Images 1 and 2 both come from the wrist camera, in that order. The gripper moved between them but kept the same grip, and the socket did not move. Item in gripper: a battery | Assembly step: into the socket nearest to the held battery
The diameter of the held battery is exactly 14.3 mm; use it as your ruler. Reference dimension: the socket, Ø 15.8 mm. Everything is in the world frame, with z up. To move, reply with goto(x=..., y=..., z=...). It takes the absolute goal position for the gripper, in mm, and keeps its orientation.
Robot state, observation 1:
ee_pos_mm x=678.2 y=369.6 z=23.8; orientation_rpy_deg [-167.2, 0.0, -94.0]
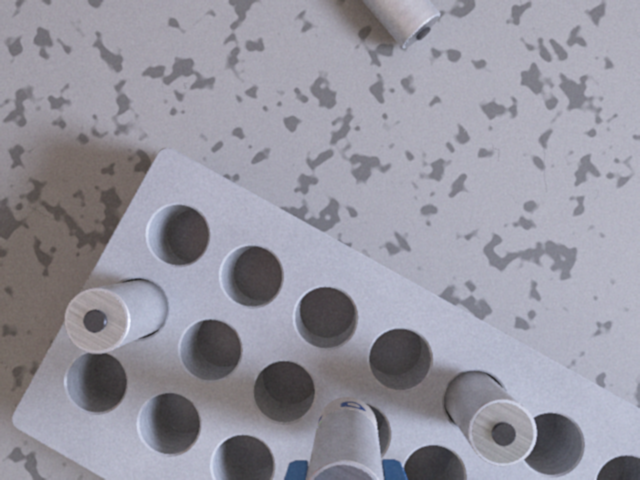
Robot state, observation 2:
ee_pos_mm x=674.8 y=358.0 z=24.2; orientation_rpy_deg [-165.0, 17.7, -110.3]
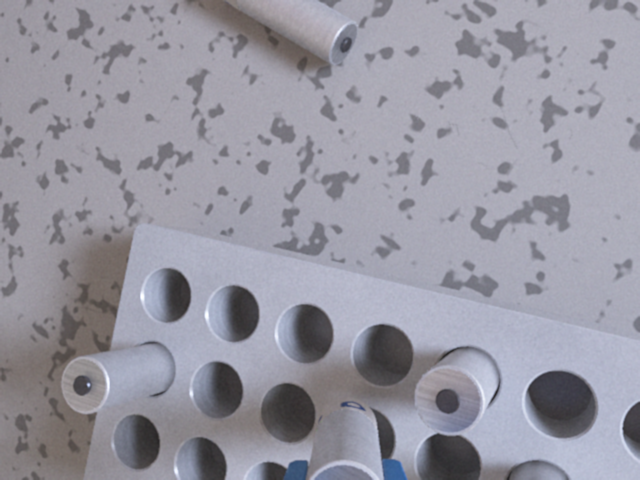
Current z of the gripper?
24.2
